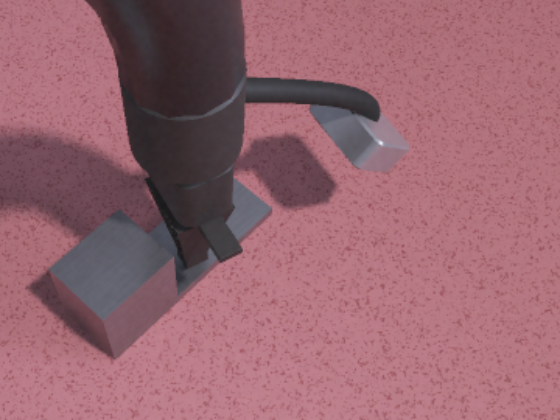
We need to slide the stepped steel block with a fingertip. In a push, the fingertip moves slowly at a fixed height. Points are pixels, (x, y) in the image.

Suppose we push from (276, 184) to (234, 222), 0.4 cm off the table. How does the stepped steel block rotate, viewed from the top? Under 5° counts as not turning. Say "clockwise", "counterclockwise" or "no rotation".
no rotation
